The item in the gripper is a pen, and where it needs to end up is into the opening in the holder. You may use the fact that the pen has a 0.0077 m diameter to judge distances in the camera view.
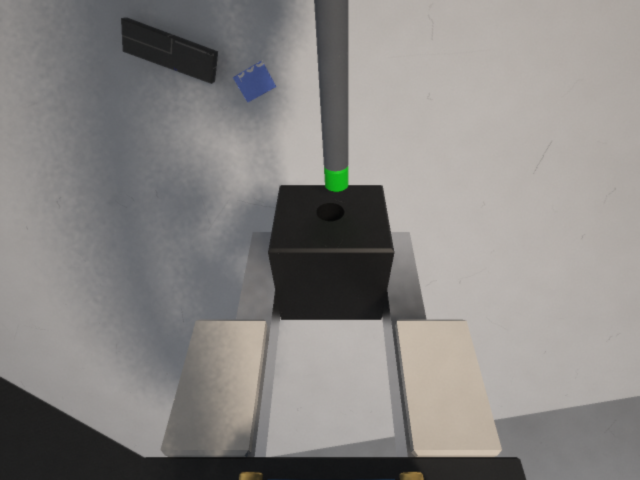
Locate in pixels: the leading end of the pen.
(336, 186)
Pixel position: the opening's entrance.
(330, 211)
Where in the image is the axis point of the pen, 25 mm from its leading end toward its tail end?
(334, 113)
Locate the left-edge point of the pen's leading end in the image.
(328, 187)
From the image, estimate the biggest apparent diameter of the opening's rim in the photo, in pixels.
28
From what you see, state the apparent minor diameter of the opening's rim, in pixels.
18
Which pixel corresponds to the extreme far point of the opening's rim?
(330, 202)
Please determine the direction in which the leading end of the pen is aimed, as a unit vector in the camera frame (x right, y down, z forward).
[0.04, 0.71, 0.70]
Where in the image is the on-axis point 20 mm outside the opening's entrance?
(330, 160)
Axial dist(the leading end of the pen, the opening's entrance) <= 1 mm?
no
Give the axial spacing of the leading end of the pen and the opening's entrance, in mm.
6.4
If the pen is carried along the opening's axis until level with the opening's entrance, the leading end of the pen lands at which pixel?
(336, 201)
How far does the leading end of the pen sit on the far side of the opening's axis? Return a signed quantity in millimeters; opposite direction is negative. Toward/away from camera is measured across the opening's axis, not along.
5.2
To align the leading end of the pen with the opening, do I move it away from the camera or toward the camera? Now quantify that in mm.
5.2 mm toward
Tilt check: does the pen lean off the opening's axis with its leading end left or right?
right
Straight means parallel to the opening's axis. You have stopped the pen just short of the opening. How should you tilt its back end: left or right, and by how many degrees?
Right, 2°
